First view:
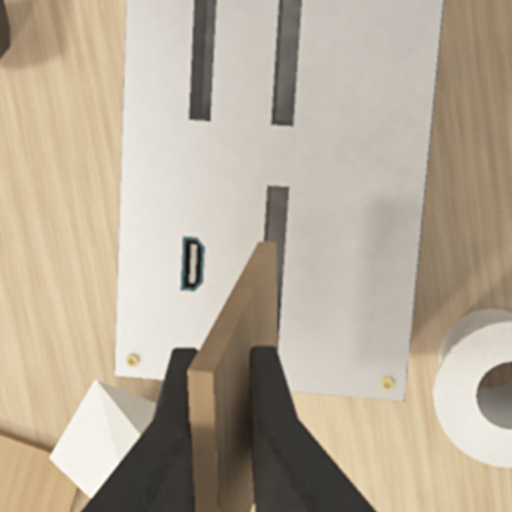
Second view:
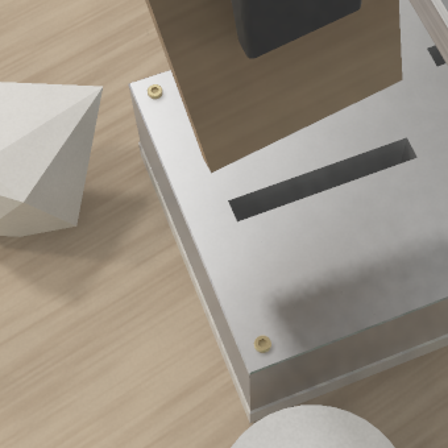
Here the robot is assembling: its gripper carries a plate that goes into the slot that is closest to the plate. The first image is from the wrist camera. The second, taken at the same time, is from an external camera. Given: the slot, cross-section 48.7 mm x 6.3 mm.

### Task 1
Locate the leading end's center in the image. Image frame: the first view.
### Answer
[269, 331]
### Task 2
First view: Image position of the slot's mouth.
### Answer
[272, 270]
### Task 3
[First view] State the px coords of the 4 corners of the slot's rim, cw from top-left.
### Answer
[266, 185], [289, 186], [278, 353], [256, 351]
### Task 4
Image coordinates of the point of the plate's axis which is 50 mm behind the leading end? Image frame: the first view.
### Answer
[228, 435]
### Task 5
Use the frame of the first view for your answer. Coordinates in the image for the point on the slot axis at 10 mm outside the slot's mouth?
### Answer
[270, 278]
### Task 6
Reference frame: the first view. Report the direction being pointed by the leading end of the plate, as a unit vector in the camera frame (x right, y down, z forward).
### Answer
[0.21, -0.29, 0.94]
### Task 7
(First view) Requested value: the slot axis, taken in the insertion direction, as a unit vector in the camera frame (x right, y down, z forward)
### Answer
[0.11, -0.18, 0.98]
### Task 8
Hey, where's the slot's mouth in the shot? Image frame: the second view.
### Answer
[323, 178]
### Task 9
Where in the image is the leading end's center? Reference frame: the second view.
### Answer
[303, 119]
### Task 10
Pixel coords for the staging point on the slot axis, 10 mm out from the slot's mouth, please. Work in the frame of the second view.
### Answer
[326, 158]
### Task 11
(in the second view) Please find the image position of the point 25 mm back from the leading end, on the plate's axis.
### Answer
[289, 47]
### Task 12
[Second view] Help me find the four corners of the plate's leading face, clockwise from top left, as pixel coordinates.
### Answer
[203, 159], [393, 67], [402, 80], [211, 173]
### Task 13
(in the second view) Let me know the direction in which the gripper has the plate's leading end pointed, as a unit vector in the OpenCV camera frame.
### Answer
[0.13, 0.46, 0.88]
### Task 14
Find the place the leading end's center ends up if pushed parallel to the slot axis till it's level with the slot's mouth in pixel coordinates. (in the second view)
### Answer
[298, 193]
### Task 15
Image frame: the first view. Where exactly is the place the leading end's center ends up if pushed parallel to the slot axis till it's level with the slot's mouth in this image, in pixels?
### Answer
[275, 295]
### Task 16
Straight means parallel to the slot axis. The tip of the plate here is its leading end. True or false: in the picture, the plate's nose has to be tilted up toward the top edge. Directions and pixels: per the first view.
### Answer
False
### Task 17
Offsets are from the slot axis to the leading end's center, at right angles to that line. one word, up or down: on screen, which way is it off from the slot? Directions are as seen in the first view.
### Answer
down
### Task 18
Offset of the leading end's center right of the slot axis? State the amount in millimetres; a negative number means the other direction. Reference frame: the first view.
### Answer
1
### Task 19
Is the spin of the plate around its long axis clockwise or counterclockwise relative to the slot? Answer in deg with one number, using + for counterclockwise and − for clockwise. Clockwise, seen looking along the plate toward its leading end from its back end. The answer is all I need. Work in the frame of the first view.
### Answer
4
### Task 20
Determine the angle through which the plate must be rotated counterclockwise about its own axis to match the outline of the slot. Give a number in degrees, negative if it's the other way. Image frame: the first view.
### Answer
-4
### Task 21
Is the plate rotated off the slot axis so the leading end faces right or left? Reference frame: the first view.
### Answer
Right
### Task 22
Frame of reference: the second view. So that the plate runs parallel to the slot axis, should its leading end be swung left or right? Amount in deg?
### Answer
Left, 9 degrees
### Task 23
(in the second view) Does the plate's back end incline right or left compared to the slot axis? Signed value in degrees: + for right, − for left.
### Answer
-9
